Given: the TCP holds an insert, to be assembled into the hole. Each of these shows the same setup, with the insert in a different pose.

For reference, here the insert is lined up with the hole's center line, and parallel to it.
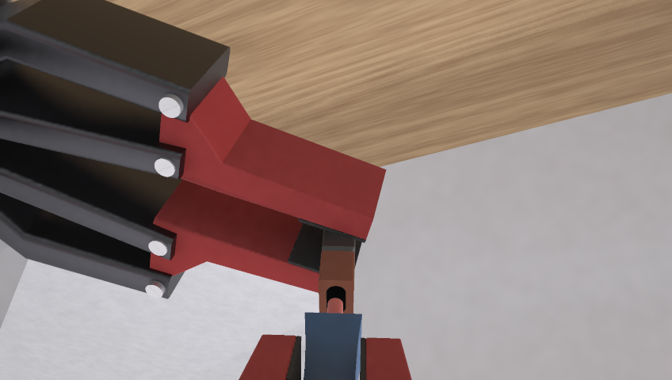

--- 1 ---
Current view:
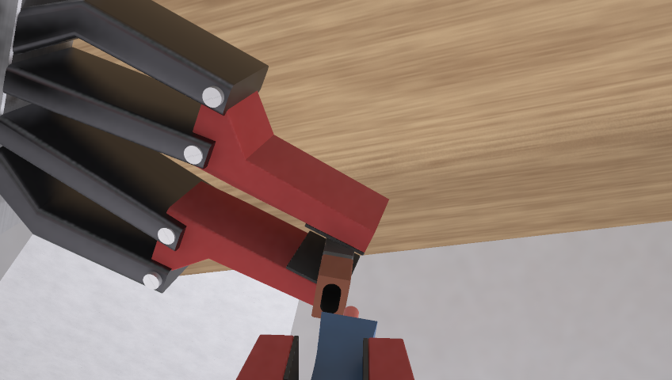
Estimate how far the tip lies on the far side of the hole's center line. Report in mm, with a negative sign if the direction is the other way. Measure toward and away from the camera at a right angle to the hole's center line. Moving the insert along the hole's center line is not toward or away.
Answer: -2.1
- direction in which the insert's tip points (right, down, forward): [0.14, -0.47, 0.87]

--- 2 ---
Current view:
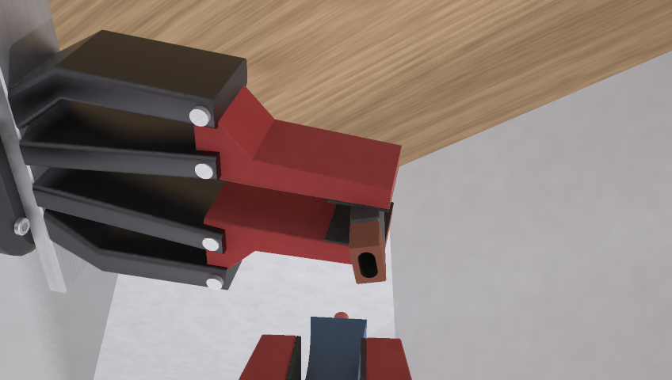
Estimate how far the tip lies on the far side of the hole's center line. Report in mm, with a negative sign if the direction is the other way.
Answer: -0.3
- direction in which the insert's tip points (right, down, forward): [0.07, -0.39, 0.92]

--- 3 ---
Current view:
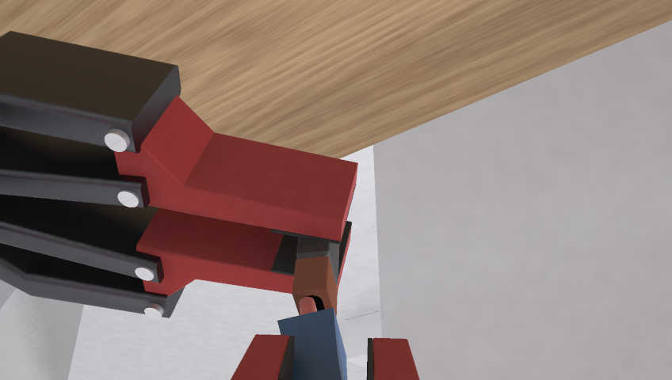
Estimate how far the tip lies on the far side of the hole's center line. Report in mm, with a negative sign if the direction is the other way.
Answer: -0.5
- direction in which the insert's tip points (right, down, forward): [-0.15, -0.59, 0.79]

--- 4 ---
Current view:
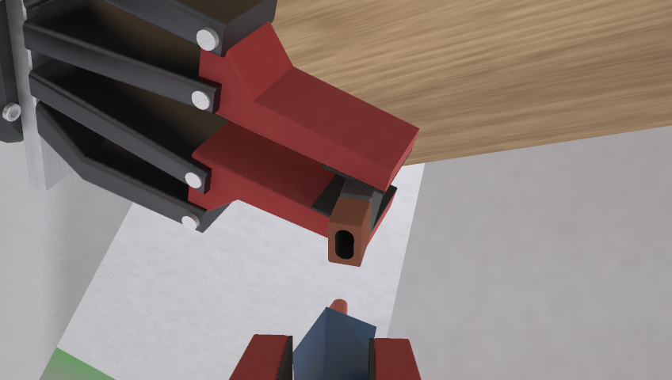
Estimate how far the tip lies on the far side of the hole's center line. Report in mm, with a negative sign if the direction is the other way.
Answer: 7.8
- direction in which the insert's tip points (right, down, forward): [0.04, -0.57, 0.82]
